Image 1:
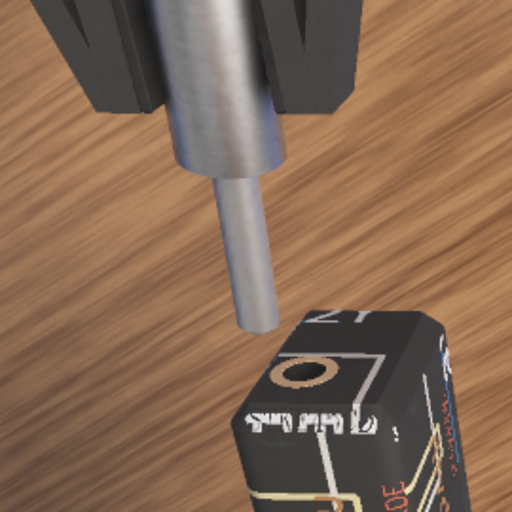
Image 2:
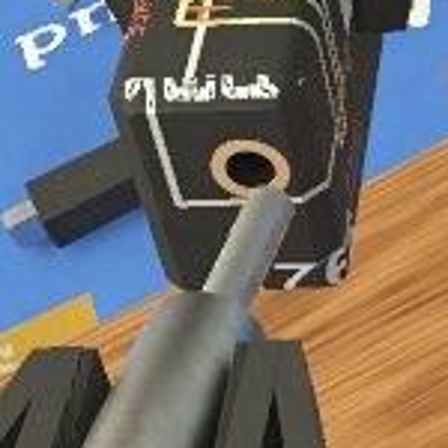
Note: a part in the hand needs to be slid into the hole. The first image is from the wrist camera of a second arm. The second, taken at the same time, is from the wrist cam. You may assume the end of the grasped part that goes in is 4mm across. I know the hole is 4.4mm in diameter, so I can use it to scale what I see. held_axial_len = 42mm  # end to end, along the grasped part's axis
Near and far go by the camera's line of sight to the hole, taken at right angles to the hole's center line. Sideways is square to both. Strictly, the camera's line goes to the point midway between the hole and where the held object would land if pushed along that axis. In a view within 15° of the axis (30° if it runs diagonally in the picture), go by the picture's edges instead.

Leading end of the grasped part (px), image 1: [259, 327]
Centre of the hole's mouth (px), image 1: [304, 371]
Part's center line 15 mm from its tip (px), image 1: [236, 185]
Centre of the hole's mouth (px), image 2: [250, 169]
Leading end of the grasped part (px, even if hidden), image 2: [273, 201]
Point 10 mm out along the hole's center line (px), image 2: [233, 250]
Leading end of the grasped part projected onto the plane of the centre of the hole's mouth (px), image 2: [281, 157]
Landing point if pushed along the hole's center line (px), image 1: [271, 377]

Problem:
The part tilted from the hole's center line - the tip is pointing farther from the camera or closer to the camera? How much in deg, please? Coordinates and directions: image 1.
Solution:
9 degrees farther

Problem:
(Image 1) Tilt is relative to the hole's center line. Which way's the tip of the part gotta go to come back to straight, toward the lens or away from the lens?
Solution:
Toward

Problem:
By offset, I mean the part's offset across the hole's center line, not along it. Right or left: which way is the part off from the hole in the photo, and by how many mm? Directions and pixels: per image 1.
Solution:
Left, 3 mm

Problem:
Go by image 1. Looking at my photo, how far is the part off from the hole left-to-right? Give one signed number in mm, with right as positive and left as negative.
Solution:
-3 mm

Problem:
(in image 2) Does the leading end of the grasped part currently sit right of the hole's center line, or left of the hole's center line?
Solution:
Right

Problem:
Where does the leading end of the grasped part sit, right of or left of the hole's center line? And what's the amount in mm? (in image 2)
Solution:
2 mm right
